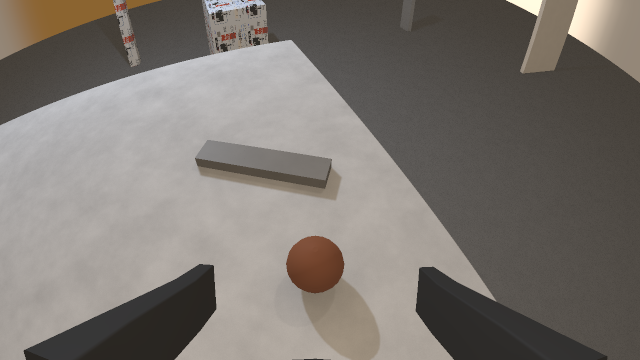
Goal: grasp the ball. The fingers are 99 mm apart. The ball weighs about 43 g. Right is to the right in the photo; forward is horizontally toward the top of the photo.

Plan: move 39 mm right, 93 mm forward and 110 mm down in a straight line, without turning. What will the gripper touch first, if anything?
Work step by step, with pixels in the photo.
Path of the gripper's tip: [316, 292] to [359, 248]
Height above the table: 141 mm to 31 mm
After 124 mm, a finger hits the ball at [295, 265].
Answer: The ball
